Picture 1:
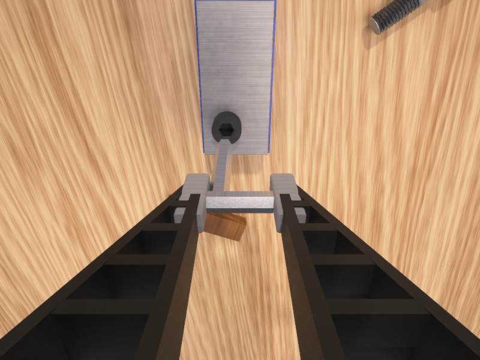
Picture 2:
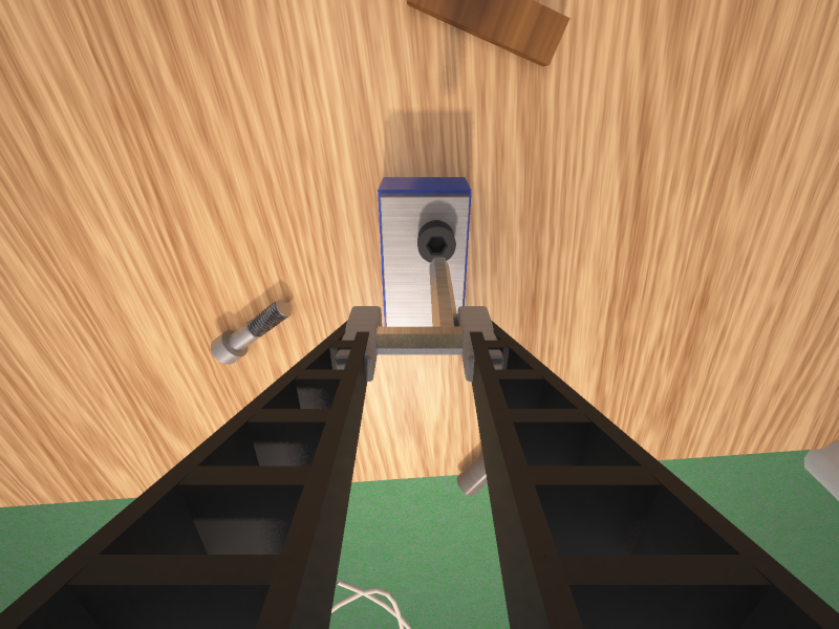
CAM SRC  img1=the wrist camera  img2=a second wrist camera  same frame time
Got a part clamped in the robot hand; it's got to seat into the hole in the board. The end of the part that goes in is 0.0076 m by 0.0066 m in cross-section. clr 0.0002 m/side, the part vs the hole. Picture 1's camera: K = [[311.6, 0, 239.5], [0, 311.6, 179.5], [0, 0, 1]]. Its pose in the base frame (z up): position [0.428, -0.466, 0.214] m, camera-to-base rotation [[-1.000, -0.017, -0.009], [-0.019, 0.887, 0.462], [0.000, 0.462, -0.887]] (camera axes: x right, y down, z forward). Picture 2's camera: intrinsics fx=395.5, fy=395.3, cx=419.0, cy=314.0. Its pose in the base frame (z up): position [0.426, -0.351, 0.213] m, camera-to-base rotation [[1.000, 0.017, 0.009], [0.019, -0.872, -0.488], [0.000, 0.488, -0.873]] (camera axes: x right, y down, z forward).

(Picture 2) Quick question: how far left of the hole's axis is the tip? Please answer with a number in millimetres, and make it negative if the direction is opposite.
0.0
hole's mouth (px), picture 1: [226, 130]
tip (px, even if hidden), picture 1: [224, 145]
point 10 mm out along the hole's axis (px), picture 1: [225, 137]
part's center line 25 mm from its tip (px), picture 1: [222, 166]
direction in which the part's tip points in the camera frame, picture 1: [0.00, -0.46, 0.89]
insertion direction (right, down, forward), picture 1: [0.00, -0.46, 0.89]
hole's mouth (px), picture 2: [436, 245]
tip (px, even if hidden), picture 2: [438, 264]
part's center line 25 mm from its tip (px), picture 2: [442, 293]
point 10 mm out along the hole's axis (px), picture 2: [437, 253]
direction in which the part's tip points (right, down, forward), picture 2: [0.00, -0.49, 0.87]
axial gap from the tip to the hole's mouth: 22.1 mm
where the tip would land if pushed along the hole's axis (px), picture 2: [436, 245]
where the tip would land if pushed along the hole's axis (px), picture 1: [226, 130]
